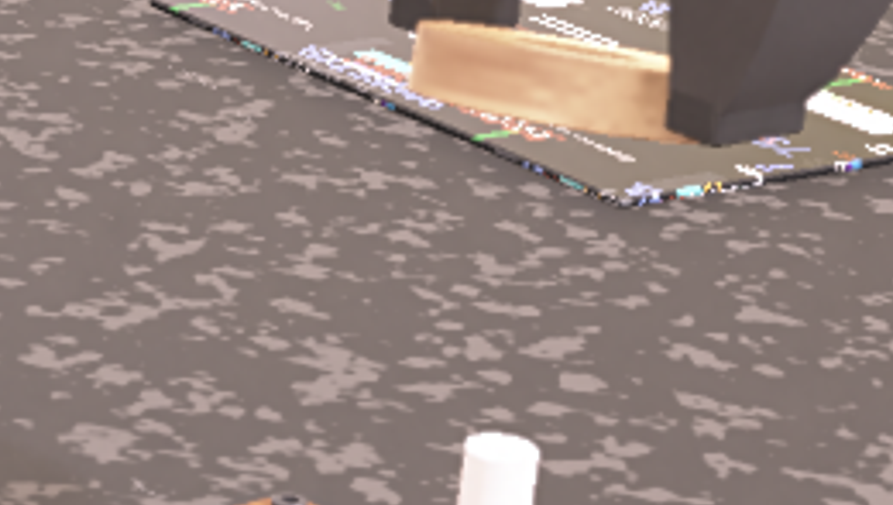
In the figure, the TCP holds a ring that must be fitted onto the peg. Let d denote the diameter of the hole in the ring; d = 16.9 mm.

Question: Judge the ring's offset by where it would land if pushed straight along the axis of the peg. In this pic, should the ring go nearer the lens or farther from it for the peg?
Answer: Nearer

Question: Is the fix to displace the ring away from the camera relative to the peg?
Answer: No

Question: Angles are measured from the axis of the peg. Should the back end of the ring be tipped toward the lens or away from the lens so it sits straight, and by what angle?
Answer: Toward the lens, 12°

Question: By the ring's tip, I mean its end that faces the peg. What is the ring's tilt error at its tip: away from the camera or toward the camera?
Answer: The tip is off by 12° toward the camera.

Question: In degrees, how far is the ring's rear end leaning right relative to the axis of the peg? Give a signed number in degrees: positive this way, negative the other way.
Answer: 3

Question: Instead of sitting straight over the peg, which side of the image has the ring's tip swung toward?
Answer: Left
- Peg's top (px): (501, 448)
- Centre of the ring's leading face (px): (564, 115)
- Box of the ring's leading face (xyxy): [407, 87, 724, 145]
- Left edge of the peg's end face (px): (466, 443)
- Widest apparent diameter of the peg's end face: 72 px
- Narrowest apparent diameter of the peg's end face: 25 px
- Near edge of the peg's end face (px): (500, 460)
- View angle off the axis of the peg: 69°
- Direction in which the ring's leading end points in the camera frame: [-0.15, 0.97, 0.17]
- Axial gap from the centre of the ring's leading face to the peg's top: 45 mm
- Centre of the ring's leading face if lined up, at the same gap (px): (546, 128)
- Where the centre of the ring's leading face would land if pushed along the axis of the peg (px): (519, 432)
